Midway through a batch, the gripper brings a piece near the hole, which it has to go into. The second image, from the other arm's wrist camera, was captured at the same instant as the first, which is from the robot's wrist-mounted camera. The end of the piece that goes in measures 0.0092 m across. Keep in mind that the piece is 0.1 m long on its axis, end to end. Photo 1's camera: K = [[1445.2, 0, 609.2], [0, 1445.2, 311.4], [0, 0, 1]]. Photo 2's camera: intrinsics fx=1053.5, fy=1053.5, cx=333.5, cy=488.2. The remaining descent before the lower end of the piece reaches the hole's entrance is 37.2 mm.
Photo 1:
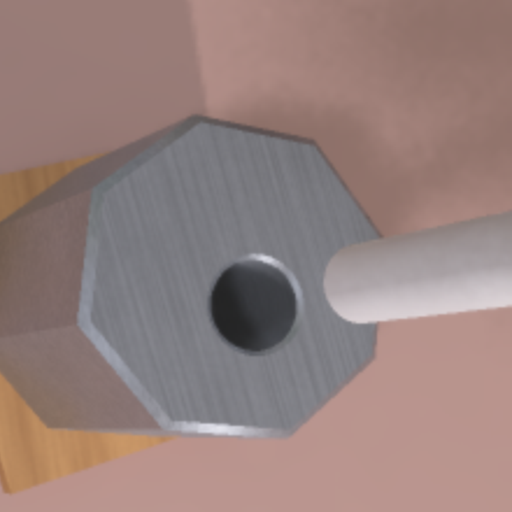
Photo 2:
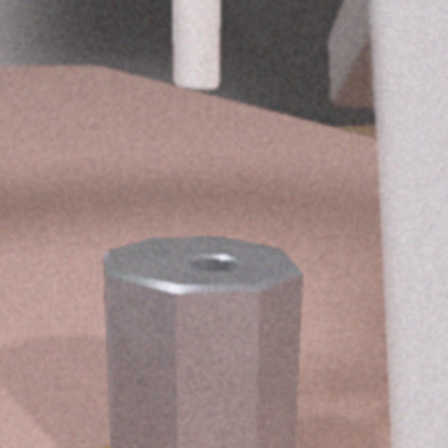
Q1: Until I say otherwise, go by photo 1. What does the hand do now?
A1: Shift the piece 3.8 mm to the far side. Then guide it straight in.
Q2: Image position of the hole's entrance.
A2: [256, 305]
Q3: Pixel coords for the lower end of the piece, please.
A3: [356, 284]
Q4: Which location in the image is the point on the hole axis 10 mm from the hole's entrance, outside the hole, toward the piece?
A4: [287, 300]
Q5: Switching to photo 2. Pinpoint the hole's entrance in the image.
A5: [213, 262]
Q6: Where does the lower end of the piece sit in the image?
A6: [196, 86]
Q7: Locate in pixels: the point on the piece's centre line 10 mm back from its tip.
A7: [196, 33]
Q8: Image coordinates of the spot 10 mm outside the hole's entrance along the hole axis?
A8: [213, 217]
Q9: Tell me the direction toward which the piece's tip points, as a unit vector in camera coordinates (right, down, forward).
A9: [-0.06, 0.89, 0.45]
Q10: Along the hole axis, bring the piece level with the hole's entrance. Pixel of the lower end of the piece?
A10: [196, 263]
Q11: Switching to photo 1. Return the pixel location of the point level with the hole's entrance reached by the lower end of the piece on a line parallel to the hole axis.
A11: [229, 305]
